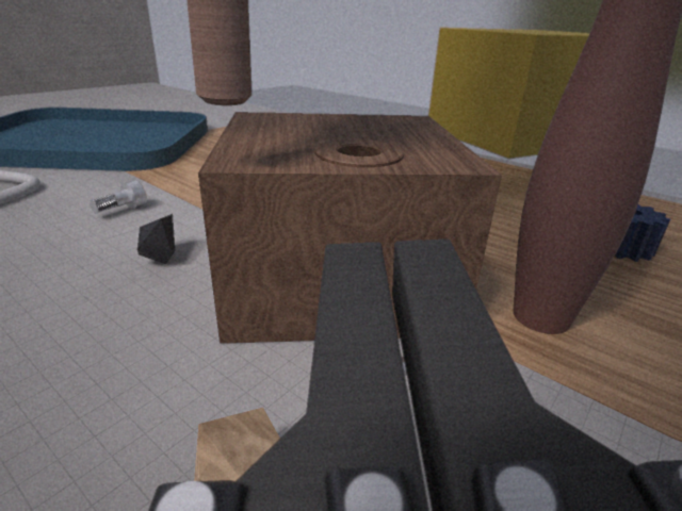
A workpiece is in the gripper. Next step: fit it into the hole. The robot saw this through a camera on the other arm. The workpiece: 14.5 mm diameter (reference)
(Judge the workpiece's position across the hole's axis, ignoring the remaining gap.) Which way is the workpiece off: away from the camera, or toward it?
toward

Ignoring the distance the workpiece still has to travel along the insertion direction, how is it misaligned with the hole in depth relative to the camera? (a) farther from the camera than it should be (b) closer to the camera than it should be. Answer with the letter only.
b

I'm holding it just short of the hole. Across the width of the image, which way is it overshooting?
To the left.

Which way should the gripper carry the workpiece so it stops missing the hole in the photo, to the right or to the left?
It should carry it to the right.
